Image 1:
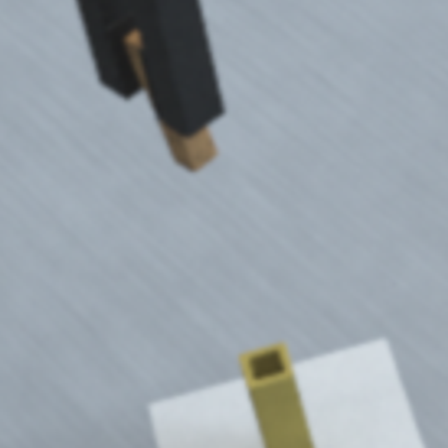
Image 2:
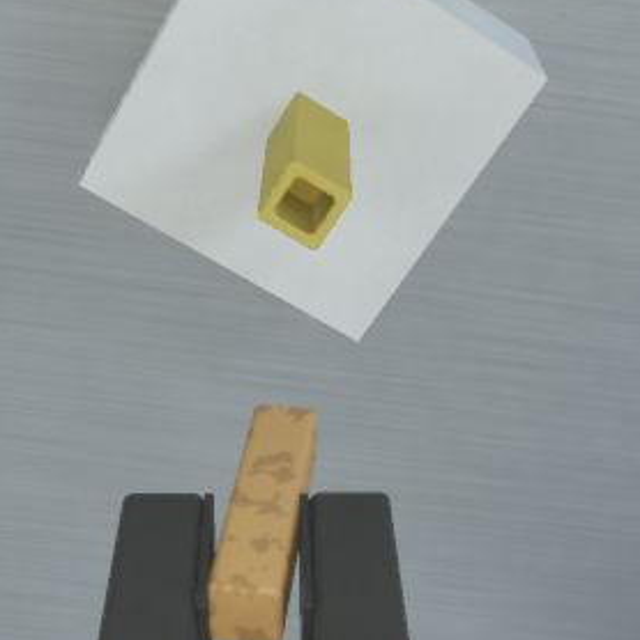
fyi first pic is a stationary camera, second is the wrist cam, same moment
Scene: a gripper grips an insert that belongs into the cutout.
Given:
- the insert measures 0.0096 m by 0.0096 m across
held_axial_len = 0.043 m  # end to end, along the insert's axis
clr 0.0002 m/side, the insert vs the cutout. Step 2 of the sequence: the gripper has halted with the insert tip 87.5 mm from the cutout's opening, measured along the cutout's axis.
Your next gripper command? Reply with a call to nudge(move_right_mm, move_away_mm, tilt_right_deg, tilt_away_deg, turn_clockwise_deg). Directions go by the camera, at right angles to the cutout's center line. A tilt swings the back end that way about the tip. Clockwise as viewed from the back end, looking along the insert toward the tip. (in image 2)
nudge(1.4, -2.0, 5, -2, 31)

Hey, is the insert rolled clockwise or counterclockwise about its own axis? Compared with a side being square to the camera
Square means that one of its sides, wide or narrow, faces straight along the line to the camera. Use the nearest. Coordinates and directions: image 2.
Counterclockwise

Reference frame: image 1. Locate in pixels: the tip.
[196, 158]

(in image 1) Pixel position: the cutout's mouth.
[265, 364]

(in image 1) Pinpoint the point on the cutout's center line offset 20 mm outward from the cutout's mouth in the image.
[253, 320]

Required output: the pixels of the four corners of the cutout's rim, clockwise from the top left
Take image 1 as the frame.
[246, 357], [278, 348], [285, 371], [253, 380]

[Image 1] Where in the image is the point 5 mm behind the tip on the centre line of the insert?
[191, 145]

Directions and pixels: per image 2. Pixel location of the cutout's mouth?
[304, 207]

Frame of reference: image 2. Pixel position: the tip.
[285, 431]

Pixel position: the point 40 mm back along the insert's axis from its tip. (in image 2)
[247, 601]

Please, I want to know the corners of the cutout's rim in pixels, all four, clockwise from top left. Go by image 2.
[296, 175], [337, 199], [312, 237], [271, 214]

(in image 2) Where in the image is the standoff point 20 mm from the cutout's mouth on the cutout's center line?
[302, 244]

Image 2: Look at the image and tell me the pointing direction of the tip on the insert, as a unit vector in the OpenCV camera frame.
[0.11, -0.56, 0.82]

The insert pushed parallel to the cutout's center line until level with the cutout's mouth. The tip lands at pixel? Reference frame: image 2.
[297, 215]

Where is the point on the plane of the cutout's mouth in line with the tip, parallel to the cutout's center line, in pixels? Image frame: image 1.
[257, 365]
